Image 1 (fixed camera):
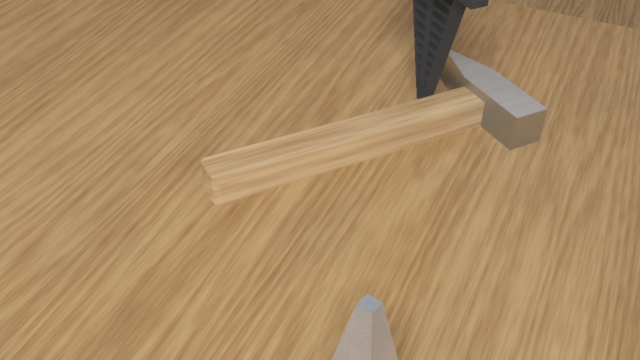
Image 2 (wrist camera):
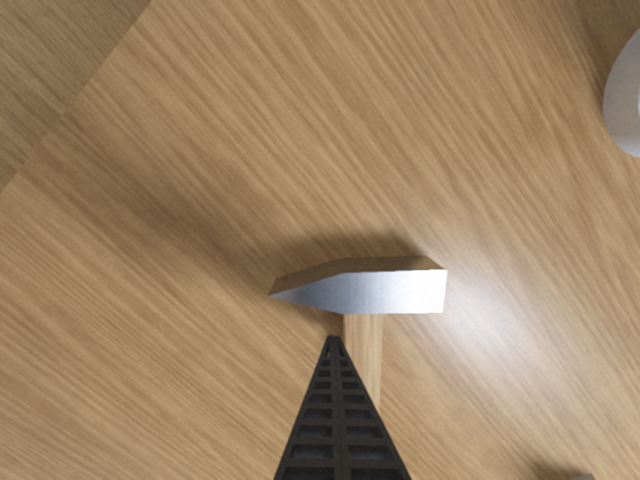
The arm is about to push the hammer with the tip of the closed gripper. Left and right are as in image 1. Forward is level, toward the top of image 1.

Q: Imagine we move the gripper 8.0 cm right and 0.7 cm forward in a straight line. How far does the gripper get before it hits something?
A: About 0.4 cm
